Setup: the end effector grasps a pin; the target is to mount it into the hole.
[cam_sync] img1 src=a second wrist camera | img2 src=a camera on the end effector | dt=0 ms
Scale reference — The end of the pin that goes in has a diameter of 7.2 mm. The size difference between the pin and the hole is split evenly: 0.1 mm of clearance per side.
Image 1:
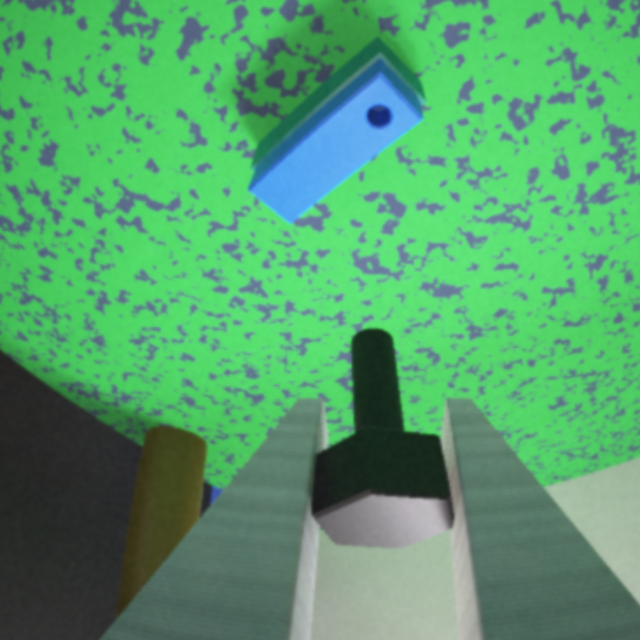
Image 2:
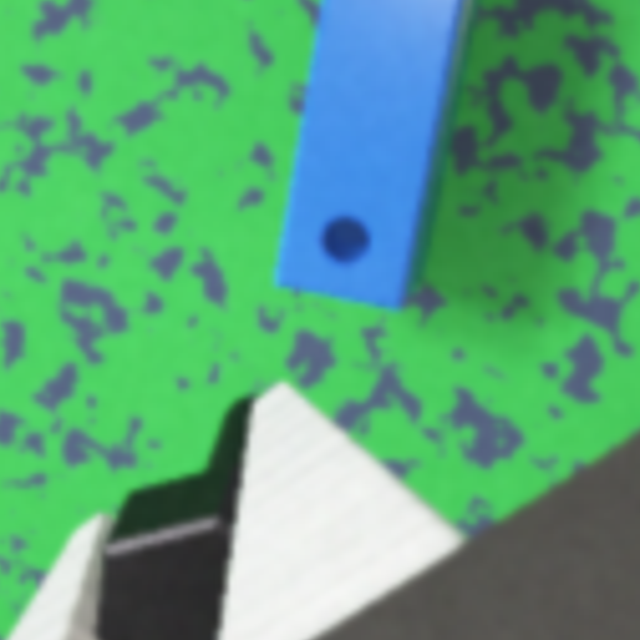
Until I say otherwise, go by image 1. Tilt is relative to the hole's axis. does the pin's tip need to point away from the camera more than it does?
no

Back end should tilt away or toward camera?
away

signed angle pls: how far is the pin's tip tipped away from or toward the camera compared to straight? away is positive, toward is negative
+5°

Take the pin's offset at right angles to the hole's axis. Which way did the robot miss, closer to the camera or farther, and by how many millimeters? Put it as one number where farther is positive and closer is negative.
+2.7 mm

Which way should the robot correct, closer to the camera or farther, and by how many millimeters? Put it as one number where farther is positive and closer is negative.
-2.7 mm

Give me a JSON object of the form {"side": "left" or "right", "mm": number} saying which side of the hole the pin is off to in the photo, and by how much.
{"side": "left", "mm": 1.0}

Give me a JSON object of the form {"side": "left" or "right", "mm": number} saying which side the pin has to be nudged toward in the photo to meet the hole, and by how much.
{"side": "right", "mm": 1.0}

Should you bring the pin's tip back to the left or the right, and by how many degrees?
The right, 4°
